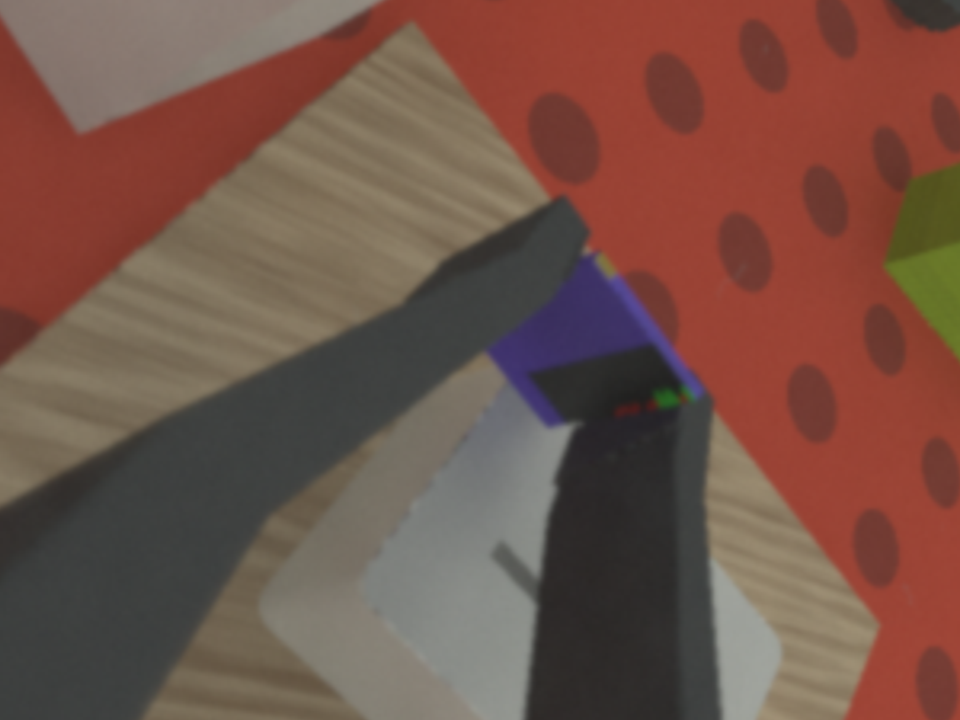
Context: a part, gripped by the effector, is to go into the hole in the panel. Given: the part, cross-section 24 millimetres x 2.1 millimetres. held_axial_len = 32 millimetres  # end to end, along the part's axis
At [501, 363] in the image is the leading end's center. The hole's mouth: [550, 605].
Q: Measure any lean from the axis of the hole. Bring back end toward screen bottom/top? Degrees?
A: Toward screen top, 2.8°

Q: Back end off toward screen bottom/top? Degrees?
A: Toward screen bottom, 2.8°

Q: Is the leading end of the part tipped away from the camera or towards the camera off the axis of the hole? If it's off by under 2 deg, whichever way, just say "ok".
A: away

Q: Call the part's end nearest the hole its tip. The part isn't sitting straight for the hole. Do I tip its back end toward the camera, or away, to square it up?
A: Away

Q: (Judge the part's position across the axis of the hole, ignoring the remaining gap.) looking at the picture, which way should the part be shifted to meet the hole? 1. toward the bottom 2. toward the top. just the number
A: 1

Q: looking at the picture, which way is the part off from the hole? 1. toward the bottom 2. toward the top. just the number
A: 2

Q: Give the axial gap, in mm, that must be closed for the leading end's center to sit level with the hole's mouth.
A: 1 mm

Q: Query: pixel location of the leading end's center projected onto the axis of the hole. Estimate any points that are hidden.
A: [556, 604]

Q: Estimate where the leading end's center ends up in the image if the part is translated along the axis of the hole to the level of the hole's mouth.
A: [494, 365]
